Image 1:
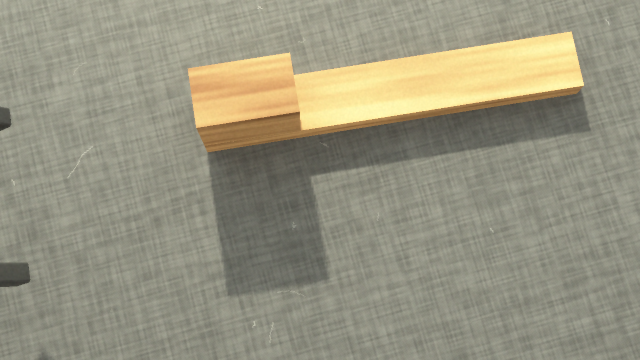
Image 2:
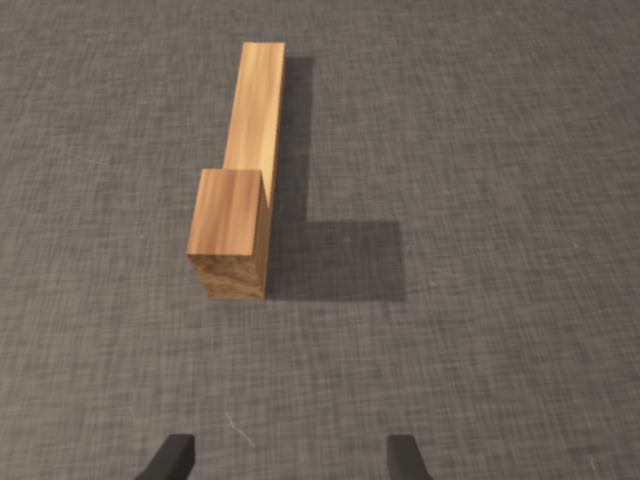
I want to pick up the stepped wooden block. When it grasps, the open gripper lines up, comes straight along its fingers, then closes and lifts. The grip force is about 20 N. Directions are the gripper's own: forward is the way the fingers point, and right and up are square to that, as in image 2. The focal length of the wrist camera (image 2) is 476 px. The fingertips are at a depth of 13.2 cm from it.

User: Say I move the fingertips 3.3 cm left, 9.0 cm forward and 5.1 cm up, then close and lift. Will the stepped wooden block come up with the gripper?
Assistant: Yes.
